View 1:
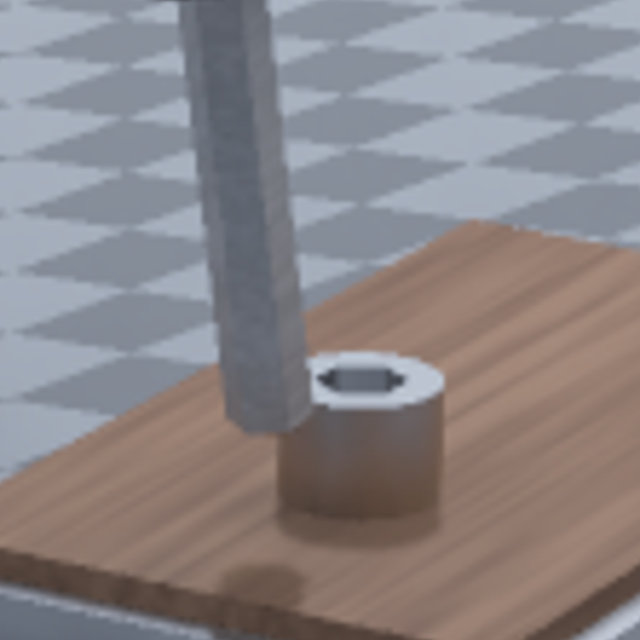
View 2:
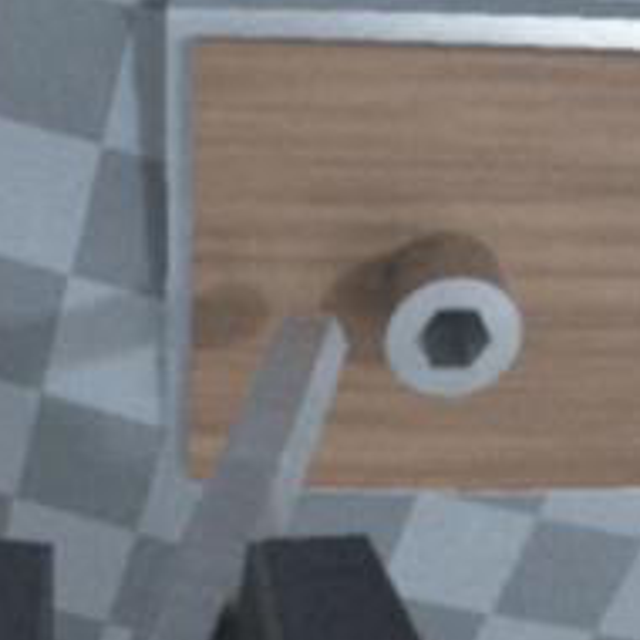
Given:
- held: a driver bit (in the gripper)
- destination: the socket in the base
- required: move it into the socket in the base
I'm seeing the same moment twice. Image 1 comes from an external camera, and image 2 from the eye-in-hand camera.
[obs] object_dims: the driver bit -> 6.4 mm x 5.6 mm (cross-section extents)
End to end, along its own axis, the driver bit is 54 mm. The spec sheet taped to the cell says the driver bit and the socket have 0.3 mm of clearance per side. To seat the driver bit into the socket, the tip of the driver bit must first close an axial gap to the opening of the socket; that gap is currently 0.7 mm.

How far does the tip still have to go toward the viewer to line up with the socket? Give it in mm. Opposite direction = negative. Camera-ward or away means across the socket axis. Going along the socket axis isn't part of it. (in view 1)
-10.8
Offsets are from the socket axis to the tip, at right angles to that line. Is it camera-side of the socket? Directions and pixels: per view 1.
Yes.
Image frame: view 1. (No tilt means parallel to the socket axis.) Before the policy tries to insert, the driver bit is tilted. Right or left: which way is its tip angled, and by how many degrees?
Right, 6 degrees
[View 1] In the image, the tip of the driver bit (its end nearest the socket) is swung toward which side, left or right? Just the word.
right
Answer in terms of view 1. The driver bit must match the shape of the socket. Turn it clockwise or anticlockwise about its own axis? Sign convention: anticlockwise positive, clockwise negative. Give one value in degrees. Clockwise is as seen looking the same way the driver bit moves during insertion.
+4
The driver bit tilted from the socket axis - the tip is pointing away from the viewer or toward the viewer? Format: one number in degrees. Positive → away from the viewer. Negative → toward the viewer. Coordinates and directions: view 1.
+10
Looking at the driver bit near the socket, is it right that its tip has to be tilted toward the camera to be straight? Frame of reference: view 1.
Yes
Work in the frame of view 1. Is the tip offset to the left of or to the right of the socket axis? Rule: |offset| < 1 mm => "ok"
left
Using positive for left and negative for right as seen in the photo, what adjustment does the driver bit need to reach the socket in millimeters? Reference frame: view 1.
-6.5 mm
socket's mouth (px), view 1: (361, 379)
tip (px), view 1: (270, 419)
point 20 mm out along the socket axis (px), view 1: (365, 117)
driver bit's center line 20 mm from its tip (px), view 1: (242, 173)
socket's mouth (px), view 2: (453, 339)
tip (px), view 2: (312, 335)
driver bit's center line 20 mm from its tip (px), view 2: (258, 474)
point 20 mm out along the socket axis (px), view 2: (484, 484)
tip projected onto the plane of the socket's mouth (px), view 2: (312, 331)
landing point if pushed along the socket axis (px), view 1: (270, 428)
